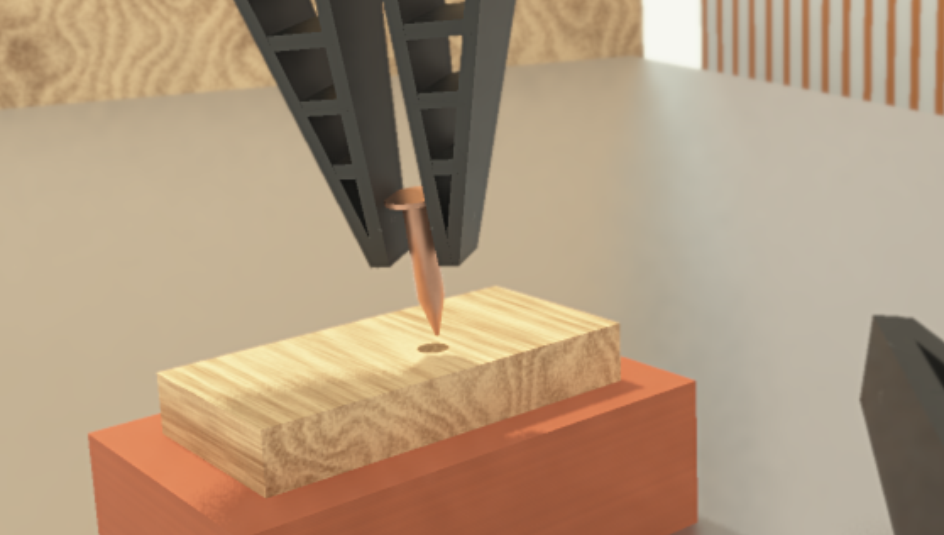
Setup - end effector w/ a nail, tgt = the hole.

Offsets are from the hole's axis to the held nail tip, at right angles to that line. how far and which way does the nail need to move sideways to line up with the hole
1.0 mm left
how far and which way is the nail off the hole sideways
1.0 mm right
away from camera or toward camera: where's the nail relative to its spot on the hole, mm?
toward camera, 3.1 mm
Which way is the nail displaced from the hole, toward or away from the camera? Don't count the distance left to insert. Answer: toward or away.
toward
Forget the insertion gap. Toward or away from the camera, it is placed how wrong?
Too much toward the camera
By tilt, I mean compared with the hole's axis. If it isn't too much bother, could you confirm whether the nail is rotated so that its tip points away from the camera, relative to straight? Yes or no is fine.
Yes
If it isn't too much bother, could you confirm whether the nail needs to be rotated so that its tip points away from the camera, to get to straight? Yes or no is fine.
No
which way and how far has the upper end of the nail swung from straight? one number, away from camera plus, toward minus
-3.8°
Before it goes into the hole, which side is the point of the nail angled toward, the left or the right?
It's angled toward the right.
